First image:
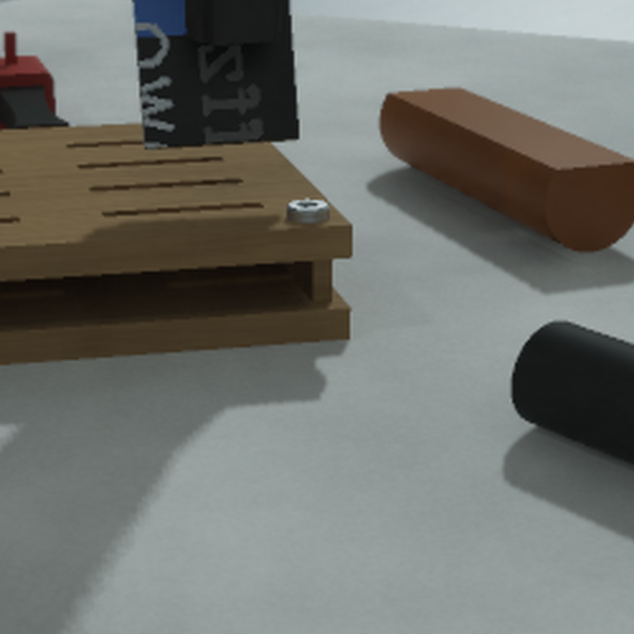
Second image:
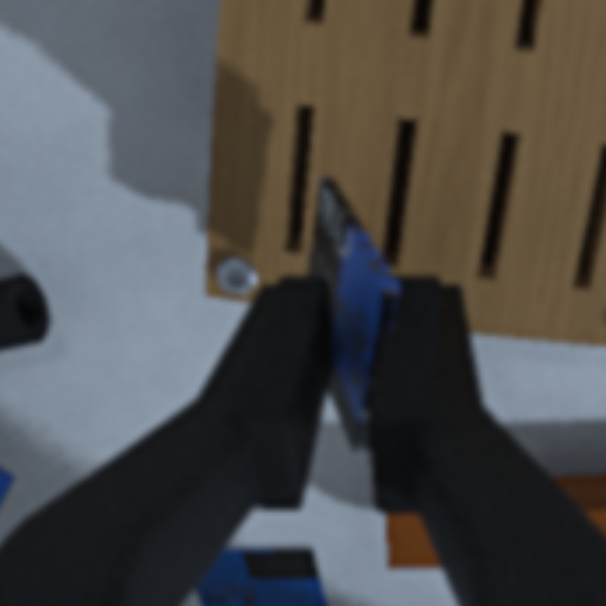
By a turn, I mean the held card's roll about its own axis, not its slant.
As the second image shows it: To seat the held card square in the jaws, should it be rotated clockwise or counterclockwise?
Counterclockwise
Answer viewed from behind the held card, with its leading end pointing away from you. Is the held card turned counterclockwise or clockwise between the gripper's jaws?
Clockwise
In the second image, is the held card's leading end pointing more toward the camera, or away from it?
Away
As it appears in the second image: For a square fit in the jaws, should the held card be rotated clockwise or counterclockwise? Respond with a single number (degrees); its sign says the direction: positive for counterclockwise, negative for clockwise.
+12
